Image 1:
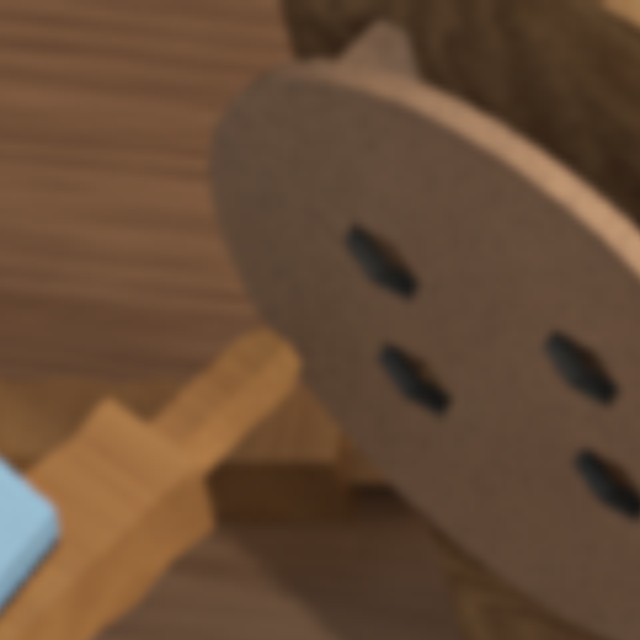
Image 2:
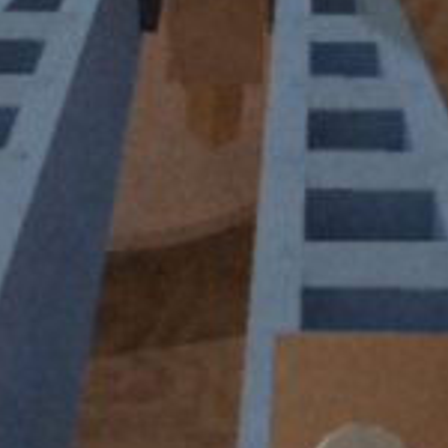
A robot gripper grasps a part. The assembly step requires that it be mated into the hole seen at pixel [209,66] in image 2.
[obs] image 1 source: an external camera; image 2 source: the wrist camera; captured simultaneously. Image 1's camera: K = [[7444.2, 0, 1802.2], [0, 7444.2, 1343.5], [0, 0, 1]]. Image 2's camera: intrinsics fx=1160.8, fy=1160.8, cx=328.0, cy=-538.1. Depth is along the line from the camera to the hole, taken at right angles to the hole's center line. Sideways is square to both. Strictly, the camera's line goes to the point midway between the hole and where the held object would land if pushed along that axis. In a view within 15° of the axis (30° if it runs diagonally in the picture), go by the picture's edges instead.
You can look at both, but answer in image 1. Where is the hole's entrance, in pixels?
(414, 379)
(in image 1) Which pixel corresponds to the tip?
(280, 348)
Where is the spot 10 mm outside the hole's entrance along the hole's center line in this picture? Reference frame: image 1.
(343, 452)
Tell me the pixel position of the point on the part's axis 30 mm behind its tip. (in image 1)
(50, 567)
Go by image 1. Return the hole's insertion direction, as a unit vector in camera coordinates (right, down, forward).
[0.56, -0.70, 0.44]
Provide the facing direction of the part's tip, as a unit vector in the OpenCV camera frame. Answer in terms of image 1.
[0.60, -0.70, 0.39]
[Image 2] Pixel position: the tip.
(214, 131)
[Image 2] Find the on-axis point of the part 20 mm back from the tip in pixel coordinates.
(217, 13)
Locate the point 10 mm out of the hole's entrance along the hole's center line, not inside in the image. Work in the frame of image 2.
(208, 8)
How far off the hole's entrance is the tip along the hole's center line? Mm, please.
3.8 mm
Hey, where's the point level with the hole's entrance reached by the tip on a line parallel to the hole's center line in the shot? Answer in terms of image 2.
(214, 154)
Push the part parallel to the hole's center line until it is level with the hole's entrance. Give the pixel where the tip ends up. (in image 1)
(308, 321)
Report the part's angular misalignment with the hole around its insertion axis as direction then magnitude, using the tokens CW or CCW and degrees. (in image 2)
CW 8
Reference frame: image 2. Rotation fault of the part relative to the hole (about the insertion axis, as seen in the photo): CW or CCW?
CW
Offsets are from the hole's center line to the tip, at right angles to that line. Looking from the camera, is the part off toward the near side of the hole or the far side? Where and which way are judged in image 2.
Near side
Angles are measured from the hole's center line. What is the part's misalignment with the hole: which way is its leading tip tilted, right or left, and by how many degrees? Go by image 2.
Left, 2 degrees
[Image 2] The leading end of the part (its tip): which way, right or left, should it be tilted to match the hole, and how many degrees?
Right, 2°
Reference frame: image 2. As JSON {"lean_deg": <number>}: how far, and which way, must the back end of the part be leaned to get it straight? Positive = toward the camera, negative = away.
{"lean_deg": -3}
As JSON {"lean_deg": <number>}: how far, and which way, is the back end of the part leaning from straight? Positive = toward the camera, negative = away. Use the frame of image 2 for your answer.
{"lean_deg": 3}
